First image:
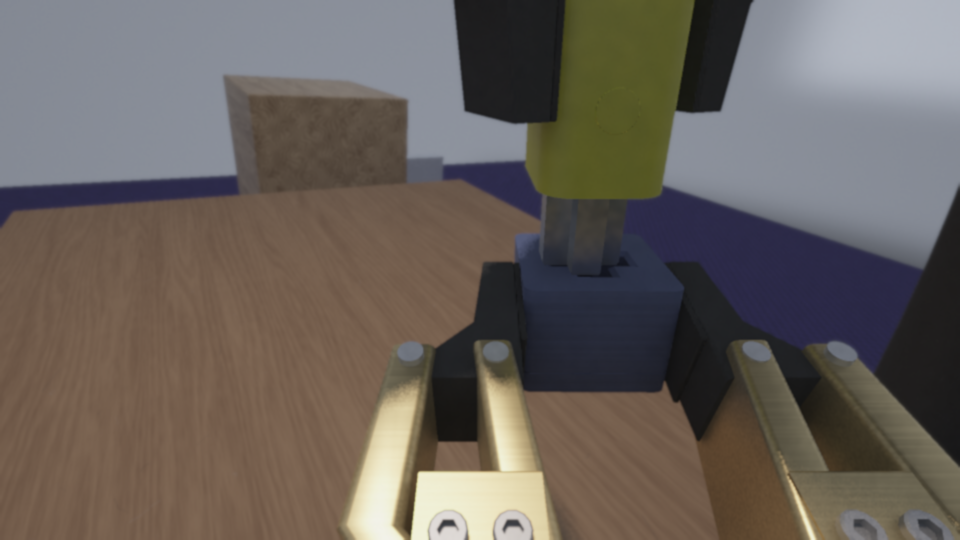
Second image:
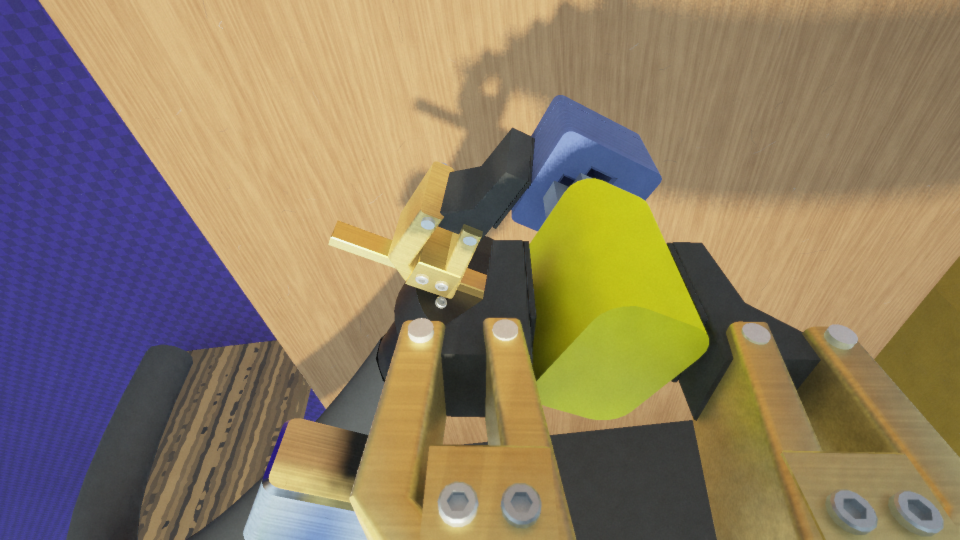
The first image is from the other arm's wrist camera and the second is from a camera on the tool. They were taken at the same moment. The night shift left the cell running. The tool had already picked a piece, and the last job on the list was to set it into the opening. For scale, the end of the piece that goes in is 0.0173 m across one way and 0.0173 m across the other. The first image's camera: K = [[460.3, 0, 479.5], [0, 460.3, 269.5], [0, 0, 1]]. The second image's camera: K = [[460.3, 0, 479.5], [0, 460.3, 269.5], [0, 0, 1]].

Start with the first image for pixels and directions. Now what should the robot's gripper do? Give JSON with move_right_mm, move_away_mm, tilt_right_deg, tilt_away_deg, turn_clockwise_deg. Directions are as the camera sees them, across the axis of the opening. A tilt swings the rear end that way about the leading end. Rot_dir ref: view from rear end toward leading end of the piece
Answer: {"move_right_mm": 2.6, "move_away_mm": 1.9, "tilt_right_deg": 0, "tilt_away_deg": 0, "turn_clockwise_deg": 1}

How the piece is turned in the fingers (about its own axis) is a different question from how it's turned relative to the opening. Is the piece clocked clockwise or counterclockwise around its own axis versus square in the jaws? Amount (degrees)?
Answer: 24.5° clockwise

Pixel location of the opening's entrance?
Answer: [589, 258]

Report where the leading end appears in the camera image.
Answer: [577, 259]

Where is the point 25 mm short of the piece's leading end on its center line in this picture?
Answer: [588, 150]

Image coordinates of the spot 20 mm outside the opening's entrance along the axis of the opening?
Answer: [598, 173]

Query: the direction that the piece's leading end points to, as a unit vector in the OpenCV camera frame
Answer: [0.00, 0.91, 0.42]

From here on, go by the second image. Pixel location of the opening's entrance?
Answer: [584, 199]

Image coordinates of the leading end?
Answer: [573, 198]

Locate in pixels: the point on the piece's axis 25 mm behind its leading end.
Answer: [586, 252]

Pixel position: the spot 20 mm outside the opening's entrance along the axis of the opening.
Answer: [595, 240]

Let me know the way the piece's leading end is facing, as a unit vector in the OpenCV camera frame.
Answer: [0.02, -0.66, 0.75]

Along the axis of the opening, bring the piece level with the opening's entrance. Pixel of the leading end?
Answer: [573, 198]

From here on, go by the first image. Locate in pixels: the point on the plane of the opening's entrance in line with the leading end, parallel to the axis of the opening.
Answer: [577, 260]

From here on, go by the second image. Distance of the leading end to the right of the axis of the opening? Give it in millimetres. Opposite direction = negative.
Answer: -3.0
